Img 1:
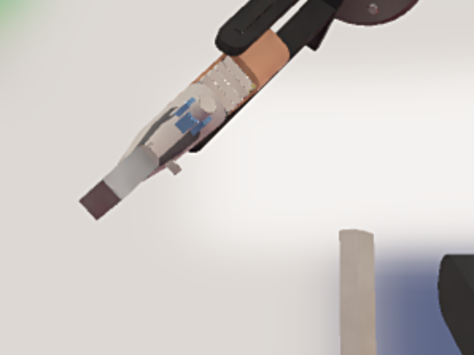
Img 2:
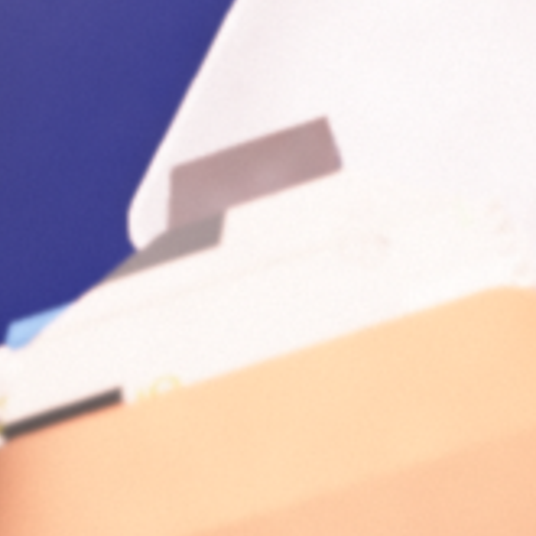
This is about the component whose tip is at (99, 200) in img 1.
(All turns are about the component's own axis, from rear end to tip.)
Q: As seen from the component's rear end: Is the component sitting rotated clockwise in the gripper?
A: No
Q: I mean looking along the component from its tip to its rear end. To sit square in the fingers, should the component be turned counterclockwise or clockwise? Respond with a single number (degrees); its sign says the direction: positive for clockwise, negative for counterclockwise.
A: -19
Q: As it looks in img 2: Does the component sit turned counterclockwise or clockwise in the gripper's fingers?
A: Counterclockwise
